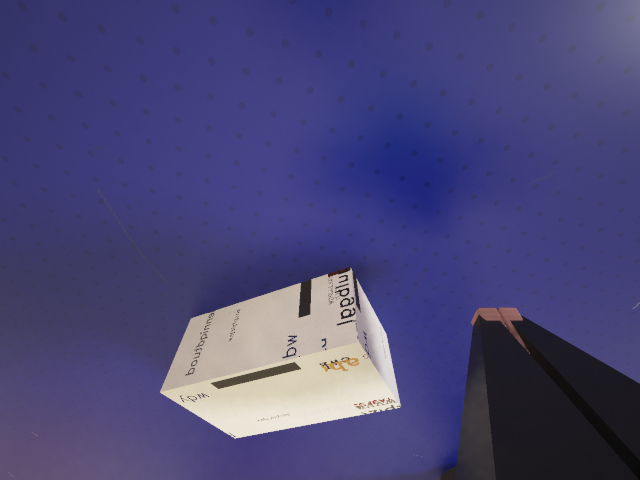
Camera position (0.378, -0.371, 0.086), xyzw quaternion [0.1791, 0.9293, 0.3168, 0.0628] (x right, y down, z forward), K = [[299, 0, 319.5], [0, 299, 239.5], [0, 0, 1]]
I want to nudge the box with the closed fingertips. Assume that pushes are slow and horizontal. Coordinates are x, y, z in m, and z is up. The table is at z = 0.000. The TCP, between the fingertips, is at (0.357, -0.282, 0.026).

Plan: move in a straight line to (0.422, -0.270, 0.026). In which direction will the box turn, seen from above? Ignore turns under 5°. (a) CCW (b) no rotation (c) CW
b

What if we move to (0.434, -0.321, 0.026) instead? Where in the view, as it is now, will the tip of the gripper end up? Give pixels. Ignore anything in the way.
(209, 297)

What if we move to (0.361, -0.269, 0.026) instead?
(479, 340)

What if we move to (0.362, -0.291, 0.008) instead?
(449, 260)

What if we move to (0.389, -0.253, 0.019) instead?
(402, 361)

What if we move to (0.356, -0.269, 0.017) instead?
(484, 316)

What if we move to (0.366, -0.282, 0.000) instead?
(435, 266)
